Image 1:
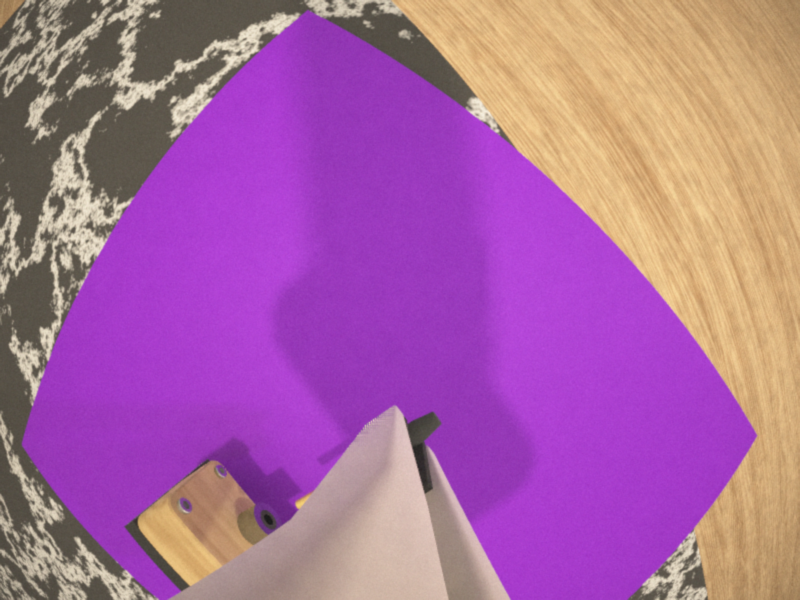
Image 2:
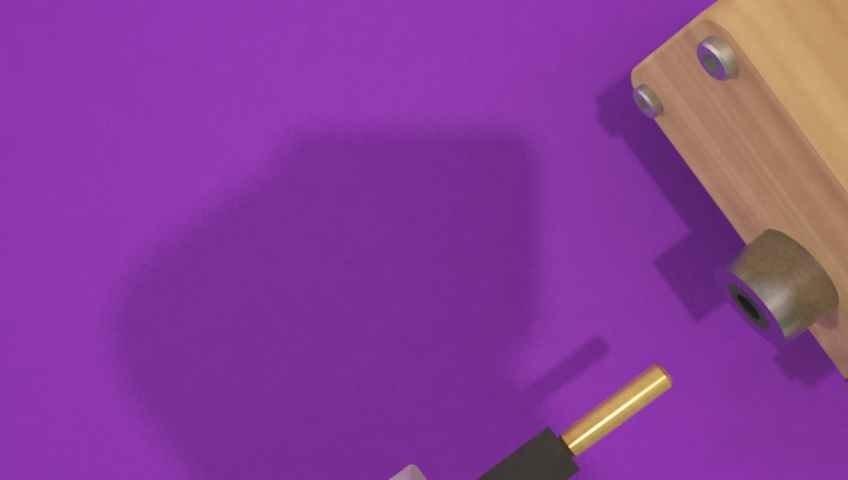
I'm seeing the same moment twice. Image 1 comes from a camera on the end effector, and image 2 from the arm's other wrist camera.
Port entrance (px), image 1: (268, 519)
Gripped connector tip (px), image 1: (298, 505)
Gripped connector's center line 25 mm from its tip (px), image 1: (354, 472)
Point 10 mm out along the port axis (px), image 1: (287, 508)
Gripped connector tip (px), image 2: (665, 373)
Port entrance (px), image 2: (748, 306)
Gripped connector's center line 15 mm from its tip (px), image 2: (581, 435)
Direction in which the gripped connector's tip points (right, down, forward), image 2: [0.81, -0.59, 0.00]
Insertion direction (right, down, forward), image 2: [0.81, -0.59, 0.00]
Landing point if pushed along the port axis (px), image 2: (755, 307)
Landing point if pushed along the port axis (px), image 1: (266, 523)
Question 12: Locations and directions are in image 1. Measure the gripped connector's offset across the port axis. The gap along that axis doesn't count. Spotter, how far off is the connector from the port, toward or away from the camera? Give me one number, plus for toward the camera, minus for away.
+2 mm
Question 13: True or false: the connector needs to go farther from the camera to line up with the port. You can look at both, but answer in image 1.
True
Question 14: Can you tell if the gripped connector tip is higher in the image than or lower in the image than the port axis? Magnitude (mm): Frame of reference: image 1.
1 mm lower
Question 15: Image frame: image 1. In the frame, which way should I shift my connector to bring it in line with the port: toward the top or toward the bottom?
top
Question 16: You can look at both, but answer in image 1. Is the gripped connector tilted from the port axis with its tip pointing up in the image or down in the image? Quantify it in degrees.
0.0 degrees
